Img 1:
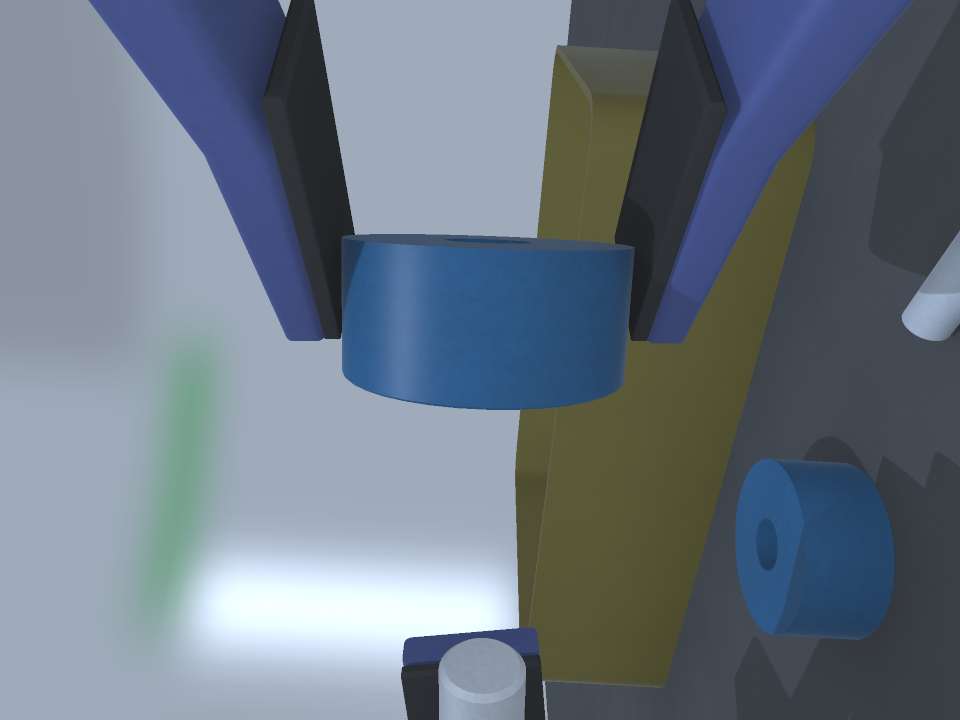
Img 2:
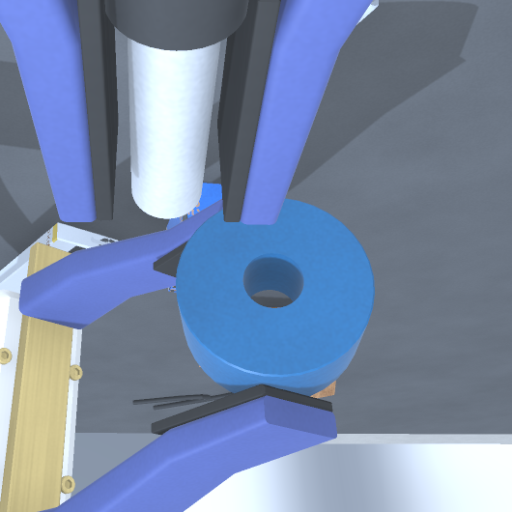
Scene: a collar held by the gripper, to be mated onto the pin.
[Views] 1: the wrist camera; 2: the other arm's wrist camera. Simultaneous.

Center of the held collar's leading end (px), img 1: (483, 372)
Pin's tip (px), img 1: (482, 664)
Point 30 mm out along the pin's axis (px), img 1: (486, 424)
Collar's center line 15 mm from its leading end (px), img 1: (487, 253)
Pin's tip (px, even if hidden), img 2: (166, 191)
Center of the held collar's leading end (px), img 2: (273, 280)
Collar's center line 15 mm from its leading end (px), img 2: (270, 311)
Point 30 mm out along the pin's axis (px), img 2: (162, 283)
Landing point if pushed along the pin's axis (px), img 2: (304, 192)
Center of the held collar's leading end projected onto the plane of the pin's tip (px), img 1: (480, 560)

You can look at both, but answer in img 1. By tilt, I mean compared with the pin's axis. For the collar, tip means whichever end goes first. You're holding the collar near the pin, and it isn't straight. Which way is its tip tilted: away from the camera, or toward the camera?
toward

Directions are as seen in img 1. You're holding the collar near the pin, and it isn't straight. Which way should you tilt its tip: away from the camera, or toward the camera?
away

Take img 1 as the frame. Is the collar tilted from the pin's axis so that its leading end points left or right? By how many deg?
Left, 1°

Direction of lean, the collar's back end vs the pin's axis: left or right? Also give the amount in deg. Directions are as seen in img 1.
Right, 1°

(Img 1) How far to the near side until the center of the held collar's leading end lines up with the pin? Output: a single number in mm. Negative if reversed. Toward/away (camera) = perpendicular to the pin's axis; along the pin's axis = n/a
20.0

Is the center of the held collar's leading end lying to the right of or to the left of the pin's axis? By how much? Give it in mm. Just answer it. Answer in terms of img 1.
Left, 0.4 mm
